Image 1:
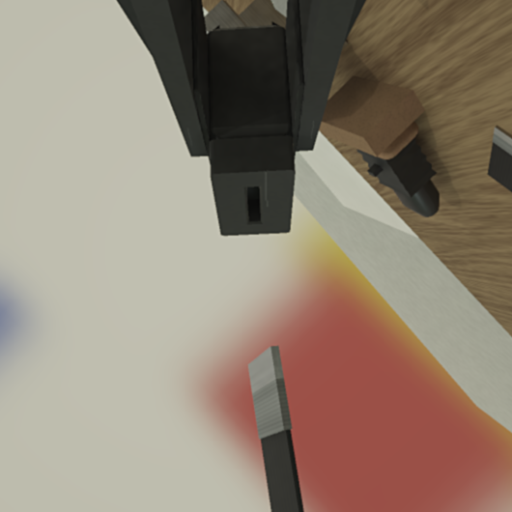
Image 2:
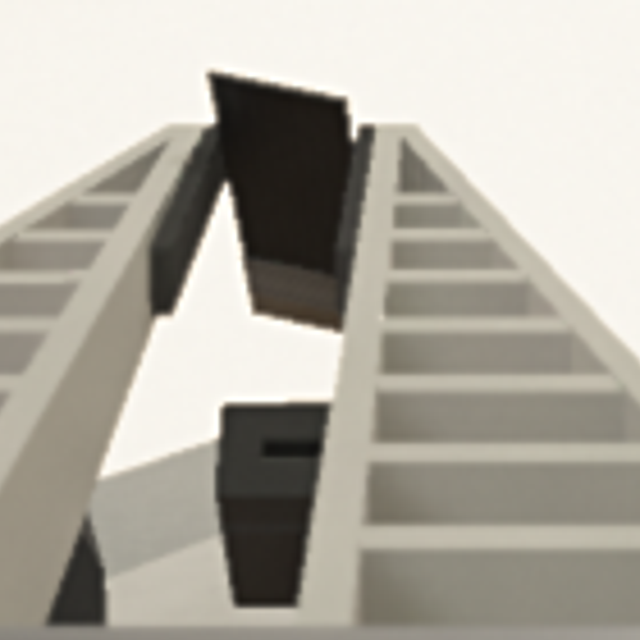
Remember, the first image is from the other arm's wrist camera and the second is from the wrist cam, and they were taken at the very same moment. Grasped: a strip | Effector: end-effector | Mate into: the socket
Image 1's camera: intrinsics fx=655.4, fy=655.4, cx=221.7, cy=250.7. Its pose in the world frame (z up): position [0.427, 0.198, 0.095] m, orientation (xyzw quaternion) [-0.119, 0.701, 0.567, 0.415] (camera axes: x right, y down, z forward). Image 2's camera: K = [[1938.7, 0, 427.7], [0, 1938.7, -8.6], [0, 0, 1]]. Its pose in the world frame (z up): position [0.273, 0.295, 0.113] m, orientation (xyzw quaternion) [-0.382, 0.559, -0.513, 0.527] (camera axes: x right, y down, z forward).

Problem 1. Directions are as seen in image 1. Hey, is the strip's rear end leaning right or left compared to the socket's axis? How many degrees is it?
6 degrees right

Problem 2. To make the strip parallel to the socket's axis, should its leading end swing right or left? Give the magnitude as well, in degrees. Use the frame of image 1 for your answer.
6 degrees right

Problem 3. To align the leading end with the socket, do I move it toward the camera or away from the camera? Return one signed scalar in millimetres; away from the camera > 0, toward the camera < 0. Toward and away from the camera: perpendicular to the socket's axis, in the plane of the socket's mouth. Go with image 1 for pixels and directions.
0

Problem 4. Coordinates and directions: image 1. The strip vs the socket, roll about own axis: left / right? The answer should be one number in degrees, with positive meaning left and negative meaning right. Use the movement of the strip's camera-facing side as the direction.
-16

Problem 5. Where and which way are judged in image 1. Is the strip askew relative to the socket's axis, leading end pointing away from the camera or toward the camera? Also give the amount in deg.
1 degree toward

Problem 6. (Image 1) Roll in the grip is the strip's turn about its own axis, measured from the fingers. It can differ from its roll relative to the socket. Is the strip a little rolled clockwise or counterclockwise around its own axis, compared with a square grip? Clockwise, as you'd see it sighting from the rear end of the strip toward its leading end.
clockwise
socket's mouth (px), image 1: [254, 206]
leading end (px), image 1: [262, 355]
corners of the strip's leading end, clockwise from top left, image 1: [247, 364], [270, 346], [278, 345], [255, 363]
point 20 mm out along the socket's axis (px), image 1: [260, 345]
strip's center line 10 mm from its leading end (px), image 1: [274, 434]
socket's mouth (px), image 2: [323, 447]
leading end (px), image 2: [312, 322]
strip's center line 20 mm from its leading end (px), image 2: [294, 203]
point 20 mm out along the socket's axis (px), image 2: [313, 329]
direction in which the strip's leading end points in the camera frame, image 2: [0.03, 0.63, 0.78]
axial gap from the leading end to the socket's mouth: 21 mm
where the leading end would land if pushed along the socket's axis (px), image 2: [323, 448]
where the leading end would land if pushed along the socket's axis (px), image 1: [255, 206]
